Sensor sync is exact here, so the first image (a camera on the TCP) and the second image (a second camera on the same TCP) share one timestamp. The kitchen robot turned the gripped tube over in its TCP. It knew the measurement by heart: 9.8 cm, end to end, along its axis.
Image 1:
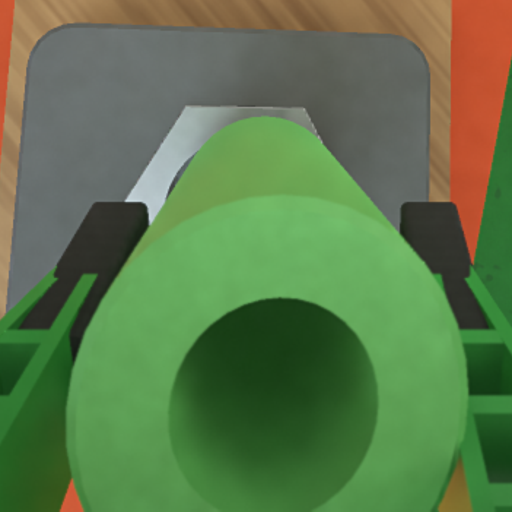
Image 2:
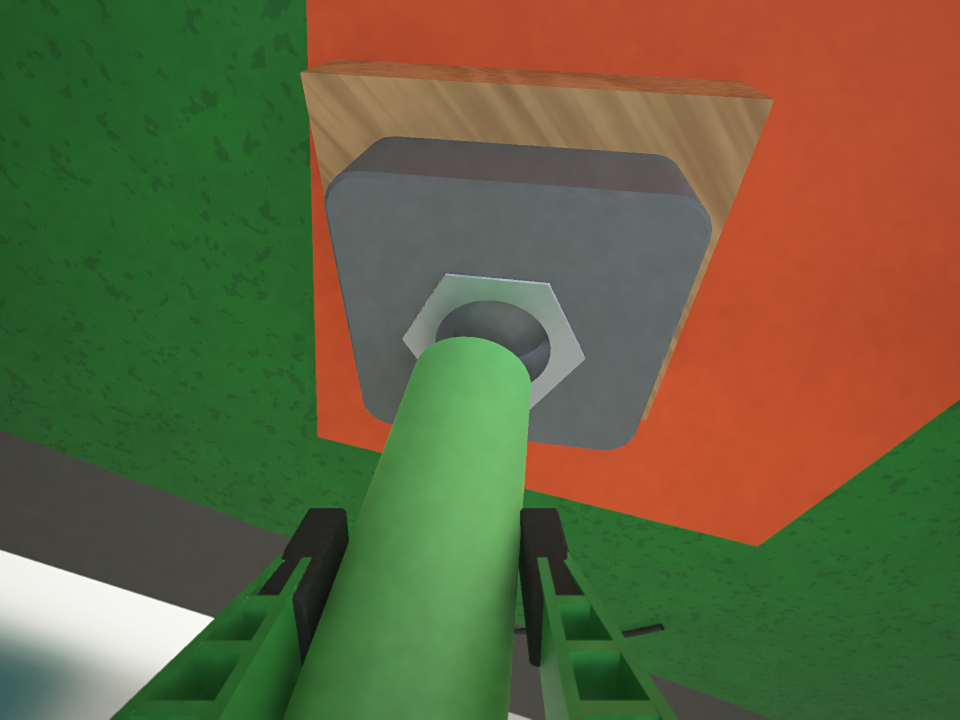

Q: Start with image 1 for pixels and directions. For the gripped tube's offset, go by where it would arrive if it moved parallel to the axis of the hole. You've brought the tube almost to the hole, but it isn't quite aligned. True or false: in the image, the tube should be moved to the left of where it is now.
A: True
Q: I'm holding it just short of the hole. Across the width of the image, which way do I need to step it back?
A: To the left.
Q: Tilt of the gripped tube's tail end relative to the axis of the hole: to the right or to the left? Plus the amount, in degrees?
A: 0°
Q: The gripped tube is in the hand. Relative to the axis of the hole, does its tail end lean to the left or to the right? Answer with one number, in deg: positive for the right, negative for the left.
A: 0
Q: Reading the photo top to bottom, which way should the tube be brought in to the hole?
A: Toward the bottom
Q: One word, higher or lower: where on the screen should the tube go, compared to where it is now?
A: lower
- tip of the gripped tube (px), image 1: [262, 197]
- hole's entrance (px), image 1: [240, 213]
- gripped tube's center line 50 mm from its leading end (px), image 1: [266, 257]
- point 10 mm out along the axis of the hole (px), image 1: [239, 222]
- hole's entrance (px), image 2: [492, 349]
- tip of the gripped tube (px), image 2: [471, 383]
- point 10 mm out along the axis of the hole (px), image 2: [488, 369]
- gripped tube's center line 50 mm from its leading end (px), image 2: [440, 527]
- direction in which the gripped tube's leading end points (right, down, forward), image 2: [0.13, -0.64, 0.76]
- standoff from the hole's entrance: 11.0 mm
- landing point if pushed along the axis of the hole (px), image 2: [476, 361]
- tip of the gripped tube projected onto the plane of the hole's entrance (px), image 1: [261, 188]
